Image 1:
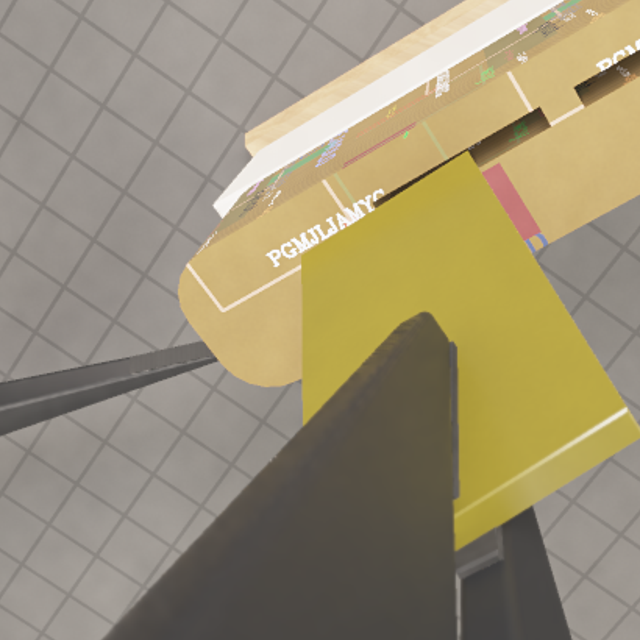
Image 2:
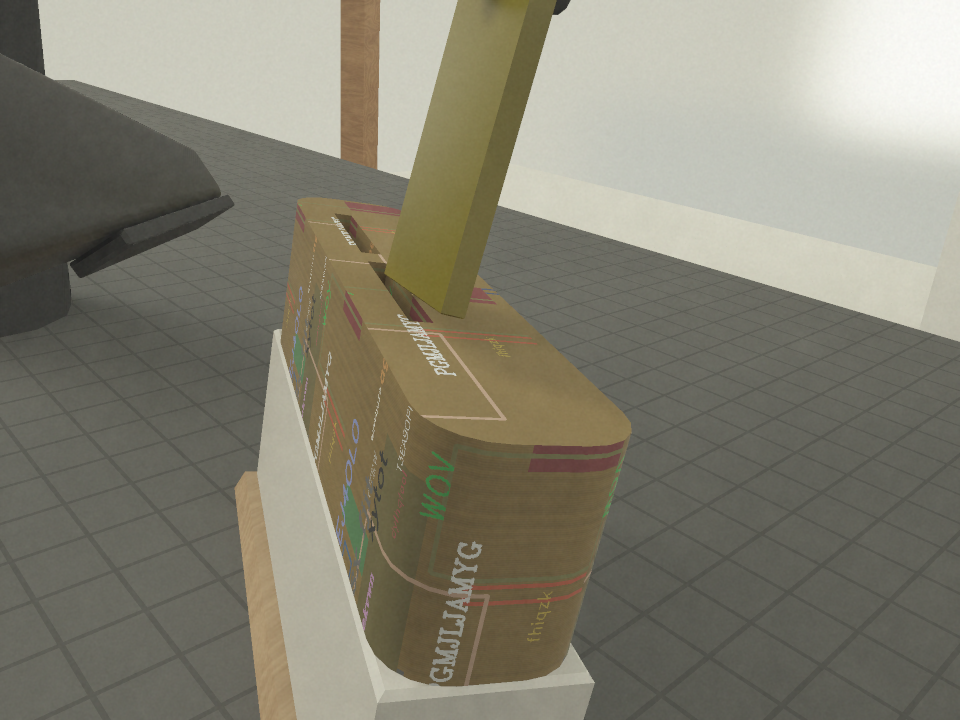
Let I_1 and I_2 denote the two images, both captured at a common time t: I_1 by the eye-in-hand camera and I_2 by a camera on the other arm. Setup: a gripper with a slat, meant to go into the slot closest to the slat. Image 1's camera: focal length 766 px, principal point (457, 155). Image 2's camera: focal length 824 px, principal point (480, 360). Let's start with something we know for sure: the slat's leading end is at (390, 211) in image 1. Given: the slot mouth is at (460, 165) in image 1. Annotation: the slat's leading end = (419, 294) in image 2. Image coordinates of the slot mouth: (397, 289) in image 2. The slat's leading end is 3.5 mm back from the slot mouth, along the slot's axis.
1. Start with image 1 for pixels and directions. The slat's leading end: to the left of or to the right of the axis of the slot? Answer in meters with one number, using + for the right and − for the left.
-0.0106

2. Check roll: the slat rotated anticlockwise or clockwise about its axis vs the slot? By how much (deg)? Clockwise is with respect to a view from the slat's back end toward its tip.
0°

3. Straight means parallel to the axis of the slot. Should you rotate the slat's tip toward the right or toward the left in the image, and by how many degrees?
Toward the right, 11°

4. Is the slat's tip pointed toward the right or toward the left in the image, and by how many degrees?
Toward the left, 11°

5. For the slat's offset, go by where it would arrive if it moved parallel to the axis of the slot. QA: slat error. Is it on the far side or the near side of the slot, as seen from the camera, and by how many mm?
Far side, 7.8 mm

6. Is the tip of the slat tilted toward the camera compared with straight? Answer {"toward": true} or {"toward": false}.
{"toward": true}

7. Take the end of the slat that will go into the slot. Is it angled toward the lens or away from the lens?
Toward the lens

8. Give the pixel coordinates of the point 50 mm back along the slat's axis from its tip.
(444, 408)

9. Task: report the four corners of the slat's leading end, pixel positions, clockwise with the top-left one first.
(301, 254), (467, 150), (478, 167), (314, 270)

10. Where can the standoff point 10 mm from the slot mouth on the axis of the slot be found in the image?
(461, 185)

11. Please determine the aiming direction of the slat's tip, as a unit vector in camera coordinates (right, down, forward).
[-0.19, -0.33, 0.92]

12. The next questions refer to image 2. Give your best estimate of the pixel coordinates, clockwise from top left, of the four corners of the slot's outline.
(367, 261), (388, 263), (433, 323), (409, 321)

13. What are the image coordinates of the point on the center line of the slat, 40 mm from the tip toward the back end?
(493, 31)

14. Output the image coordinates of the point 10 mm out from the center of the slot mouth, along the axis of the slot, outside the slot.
(407, 231)

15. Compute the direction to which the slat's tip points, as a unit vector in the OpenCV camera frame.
[-0.28, 0.95, 0.17]

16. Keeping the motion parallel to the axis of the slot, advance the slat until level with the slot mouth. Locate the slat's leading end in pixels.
(416, 315)

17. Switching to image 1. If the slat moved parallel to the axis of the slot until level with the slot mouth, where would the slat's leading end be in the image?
(391, 203)

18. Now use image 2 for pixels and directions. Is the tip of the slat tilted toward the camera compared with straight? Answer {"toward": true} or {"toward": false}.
{"toward": true}
